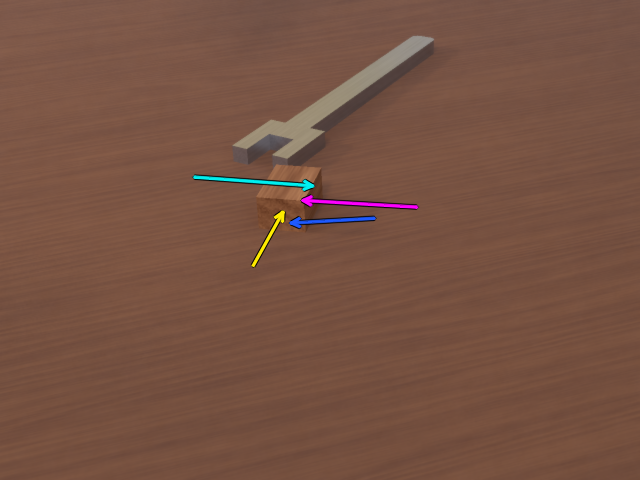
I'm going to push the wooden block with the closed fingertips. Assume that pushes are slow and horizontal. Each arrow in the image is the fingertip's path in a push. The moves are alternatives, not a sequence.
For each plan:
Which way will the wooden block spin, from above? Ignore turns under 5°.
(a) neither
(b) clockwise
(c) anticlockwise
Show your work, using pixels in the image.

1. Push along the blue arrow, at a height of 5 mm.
Center of mass: (290, 197)
Path: (374, 218) to (291, 223)
Looking along the push, its line passes 17 mm left of the center of mass.
Pushing on the left turns it clockwise.
Answer: b

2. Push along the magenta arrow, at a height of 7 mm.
Center of mass: (290, 197)
Path: (416, 207) to (303, 200)
The line of the push goes through the center of mass.
That leaves almost no lever to turn it.
Answer: a
